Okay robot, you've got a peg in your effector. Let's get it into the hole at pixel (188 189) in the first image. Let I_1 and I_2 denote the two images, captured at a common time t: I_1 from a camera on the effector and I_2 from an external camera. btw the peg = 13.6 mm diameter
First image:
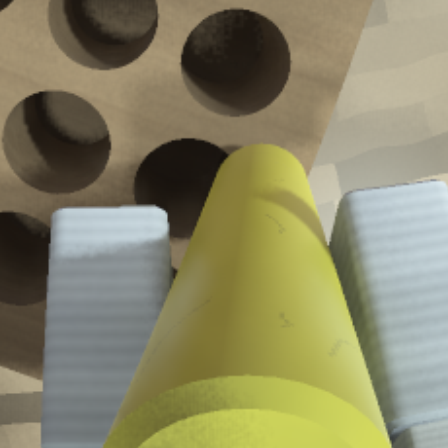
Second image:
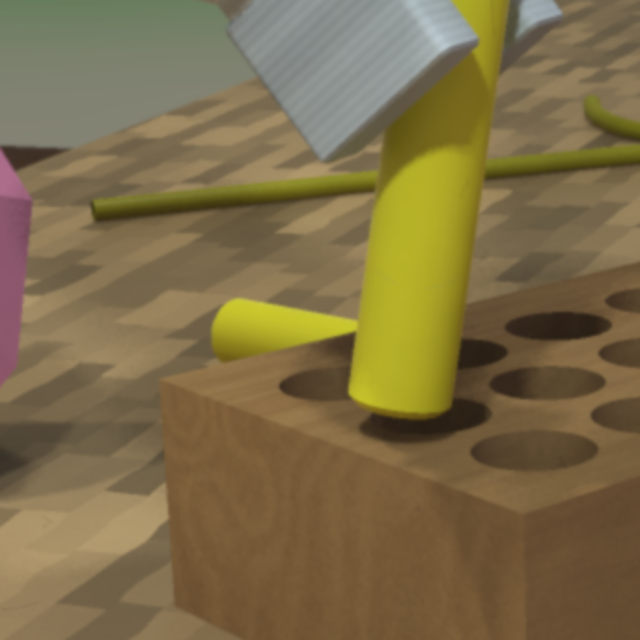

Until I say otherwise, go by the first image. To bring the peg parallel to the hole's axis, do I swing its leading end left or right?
left
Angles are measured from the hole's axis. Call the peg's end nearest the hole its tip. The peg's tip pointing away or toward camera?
away
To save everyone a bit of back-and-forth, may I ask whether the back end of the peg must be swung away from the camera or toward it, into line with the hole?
Away
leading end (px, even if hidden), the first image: [261, 187]
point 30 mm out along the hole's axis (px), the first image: [198, 264]
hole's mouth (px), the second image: [431, 415]
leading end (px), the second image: [398, 406]
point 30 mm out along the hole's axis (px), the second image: [423, 198]
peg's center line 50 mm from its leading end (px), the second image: [451, 26]
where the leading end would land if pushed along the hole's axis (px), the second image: [400, 439]
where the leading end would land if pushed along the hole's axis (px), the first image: [257, 178]
